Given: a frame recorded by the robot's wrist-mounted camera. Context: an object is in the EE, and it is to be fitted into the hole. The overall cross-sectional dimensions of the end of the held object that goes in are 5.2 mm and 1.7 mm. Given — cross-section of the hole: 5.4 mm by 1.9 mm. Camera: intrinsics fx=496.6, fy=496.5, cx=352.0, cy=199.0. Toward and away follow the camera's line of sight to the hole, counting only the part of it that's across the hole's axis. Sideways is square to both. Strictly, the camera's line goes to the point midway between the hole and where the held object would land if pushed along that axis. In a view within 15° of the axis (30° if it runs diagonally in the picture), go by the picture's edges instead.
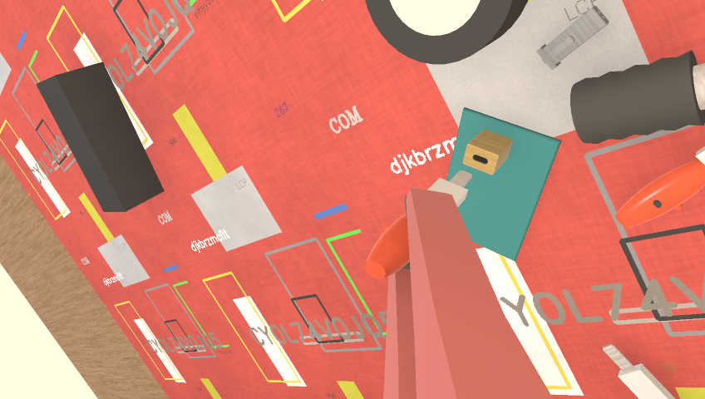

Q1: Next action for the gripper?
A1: Swing the object's tail end 4° away from the viewer, pivoting on its tip. Then push it straight in.
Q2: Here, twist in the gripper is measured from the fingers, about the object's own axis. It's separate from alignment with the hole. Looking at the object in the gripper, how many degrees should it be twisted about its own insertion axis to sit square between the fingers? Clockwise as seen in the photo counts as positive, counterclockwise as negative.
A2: 10°
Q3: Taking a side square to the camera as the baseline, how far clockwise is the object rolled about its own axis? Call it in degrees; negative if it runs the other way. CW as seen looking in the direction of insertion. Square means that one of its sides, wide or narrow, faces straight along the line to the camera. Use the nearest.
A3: -23
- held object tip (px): (466, 173)
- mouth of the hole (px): (480, 159)
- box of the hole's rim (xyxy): [473, 155, 487, 163]
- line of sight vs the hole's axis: 32°
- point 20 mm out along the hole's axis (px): (457, 182)
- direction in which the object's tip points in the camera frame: [0.53, -0.42, 0.74]
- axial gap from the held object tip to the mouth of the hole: 13 mm
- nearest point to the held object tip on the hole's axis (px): (466, 173)
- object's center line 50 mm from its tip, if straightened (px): (395, 246)
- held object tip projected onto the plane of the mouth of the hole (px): (480, 159)
